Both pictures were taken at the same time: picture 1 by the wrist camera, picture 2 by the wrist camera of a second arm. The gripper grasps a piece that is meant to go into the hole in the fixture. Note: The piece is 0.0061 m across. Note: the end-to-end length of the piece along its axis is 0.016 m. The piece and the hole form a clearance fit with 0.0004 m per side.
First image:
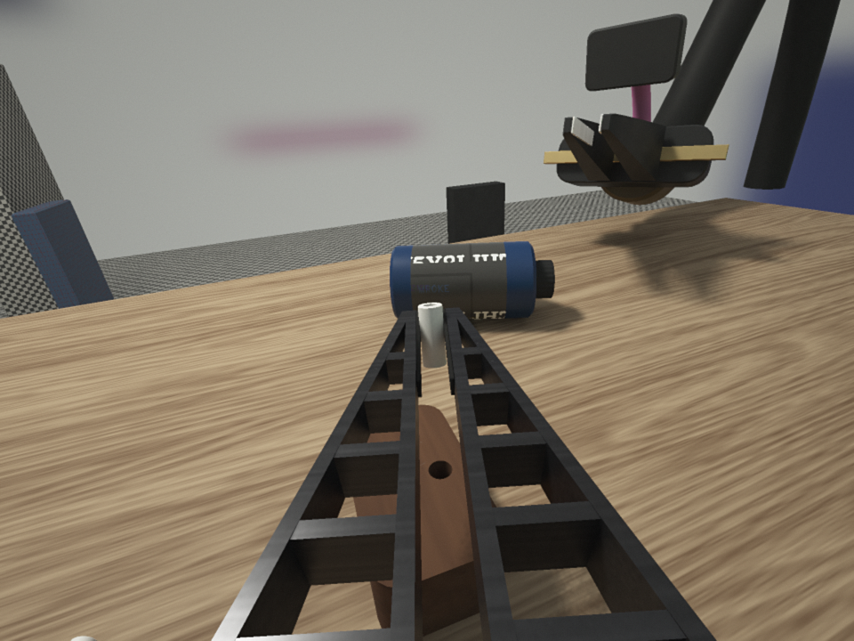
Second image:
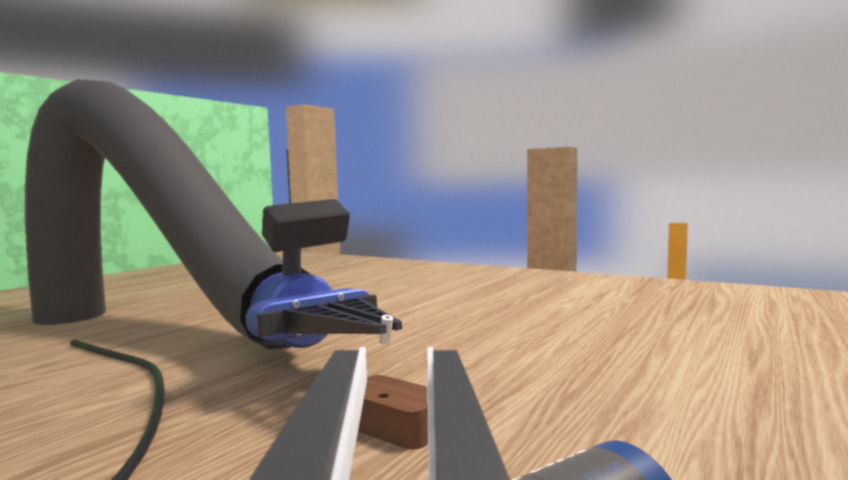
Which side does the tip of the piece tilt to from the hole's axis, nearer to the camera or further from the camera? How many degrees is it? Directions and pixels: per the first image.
nearer, 14°

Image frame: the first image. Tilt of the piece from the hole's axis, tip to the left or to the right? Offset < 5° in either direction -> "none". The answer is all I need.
none

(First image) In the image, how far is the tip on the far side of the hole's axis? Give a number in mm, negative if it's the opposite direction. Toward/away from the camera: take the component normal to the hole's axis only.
+3.8

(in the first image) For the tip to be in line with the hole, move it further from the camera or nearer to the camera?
nearer

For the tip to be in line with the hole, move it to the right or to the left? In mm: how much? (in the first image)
left, 0.3 mm
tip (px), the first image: [434, 364]
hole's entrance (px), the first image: [440, 469]
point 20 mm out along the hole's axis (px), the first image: [436, 414]
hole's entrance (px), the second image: [383, 395]
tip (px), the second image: [384, 342]
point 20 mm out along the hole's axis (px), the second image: [382, 362]
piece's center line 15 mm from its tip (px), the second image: [387, 318]
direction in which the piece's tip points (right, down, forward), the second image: [-0.13, 0.95, 0.28]
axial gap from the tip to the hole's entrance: 33.2 mm
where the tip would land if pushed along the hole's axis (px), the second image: [386, 398]
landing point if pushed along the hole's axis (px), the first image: [440, 459]

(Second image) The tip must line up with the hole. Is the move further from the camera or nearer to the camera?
further

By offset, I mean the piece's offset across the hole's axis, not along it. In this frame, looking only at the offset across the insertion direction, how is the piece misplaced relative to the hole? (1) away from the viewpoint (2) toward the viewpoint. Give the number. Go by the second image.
2

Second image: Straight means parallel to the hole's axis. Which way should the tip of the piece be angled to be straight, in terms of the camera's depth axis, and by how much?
Toward the camera, 11°
